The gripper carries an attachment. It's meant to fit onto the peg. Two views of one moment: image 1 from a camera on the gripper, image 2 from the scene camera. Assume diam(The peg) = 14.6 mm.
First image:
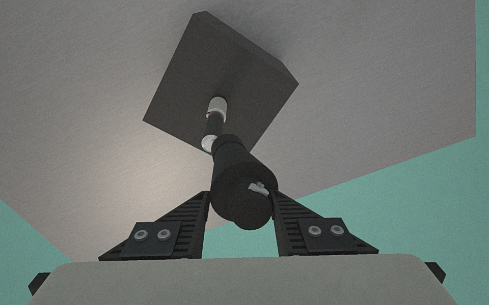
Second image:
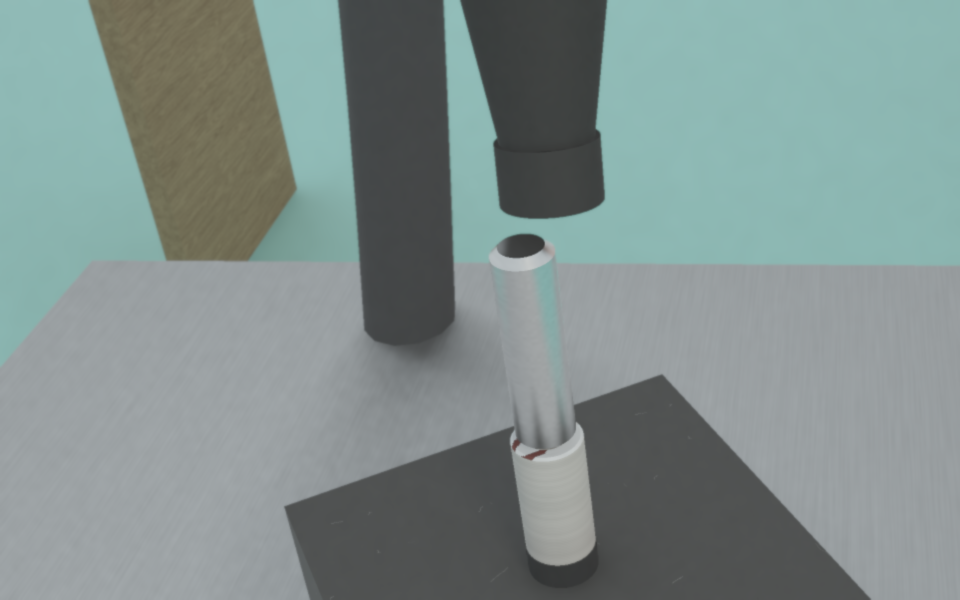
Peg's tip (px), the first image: (211, 145)
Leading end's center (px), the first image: (227, 149)
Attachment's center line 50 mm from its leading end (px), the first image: (241, 184)
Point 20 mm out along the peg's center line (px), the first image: (208, 159)
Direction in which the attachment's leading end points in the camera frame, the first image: [-0.20, -0.39, 0.90]
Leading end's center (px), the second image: (552, 202)
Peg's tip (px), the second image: (520, 245)
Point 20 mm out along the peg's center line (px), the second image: (509, 163)
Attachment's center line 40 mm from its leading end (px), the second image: (536, 20)
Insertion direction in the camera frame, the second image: [0.13, 0.83, 0.54]
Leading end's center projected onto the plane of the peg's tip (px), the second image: (554, 221)
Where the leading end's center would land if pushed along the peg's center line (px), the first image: (227, 145)

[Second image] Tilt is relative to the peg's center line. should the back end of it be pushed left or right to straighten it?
left

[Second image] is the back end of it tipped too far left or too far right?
right

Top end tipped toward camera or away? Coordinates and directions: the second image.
away

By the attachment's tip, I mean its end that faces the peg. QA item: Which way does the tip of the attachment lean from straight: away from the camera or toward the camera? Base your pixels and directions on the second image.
The tip leans 11.5° toward the camera.

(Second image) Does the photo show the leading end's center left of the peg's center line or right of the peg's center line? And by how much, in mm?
Right, 8 mm

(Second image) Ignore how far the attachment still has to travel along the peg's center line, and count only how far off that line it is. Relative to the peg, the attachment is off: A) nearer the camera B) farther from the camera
B

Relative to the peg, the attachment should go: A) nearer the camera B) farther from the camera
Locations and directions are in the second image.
A
